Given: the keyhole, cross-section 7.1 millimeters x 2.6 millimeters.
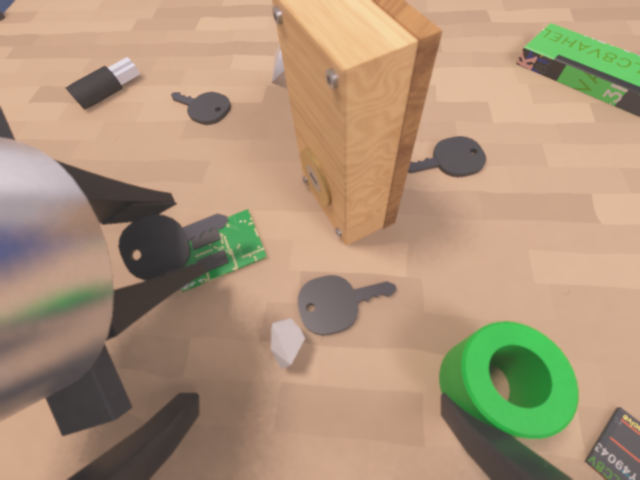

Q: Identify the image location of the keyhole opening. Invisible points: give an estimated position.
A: (313, 178)
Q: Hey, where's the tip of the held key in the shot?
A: (227, 218)
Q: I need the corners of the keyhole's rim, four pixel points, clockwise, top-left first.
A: (309, 171), (317, 182), (317, 185), (310, 175)
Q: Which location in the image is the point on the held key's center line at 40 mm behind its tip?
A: (133, 256)
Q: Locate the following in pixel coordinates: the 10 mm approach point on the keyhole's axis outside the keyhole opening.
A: (293, 187)
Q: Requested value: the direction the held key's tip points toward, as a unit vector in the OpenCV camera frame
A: [0.90, -0.40, 0.18]
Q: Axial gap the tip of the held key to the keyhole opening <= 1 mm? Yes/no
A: no
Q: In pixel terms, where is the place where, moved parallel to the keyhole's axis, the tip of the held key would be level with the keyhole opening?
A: (314, 179)
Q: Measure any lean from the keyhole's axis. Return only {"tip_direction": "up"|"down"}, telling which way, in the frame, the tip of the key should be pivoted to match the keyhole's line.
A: {"tip_direction": "up"}
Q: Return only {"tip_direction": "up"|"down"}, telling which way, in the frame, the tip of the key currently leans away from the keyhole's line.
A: {"tip_direction": "down"}
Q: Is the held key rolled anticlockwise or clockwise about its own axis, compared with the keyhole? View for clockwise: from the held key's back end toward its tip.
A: clockwise
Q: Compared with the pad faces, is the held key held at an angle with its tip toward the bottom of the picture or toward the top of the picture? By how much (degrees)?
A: 0°
